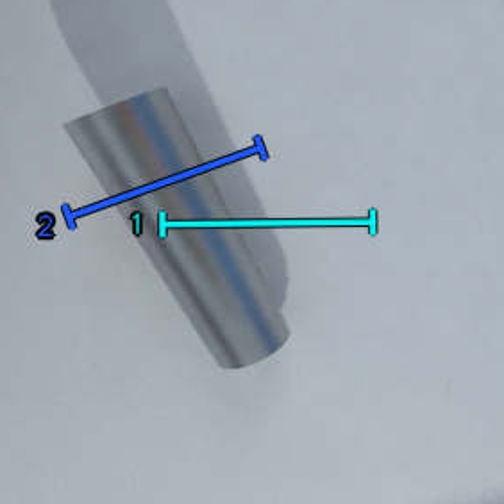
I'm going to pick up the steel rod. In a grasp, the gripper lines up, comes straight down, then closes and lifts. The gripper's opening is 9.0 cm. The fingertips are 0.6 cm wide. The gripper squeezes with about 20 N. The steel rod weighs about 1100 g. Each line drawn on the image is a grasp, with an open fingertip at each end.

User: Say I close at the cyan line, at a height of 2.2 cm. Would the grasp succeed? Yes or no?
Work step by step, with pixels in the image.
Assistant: Open fingertips: (162, 224) and (372, 221)
Way in: a finger hits the steel rod at (144, 230).
Answer: No
